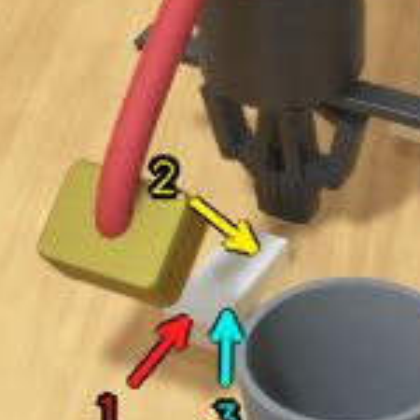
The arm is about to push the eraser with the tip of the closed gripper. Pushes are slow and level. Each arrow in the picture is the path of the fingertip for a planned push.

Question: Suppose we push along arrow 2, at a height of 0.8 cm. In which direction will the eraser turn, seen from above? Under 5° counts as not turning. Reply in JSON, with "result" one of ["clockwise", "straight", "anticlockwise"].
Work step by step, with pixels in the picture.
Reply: The push goes from [194, 201] to [252, 248].
In the picture, it goes mostly right.
The center of mass is at [227, 286].
The push's line passes above the center of mass.
Pushing right, above the center of mass, turns it clockwise.
Answer: {"result": "clockwise"}
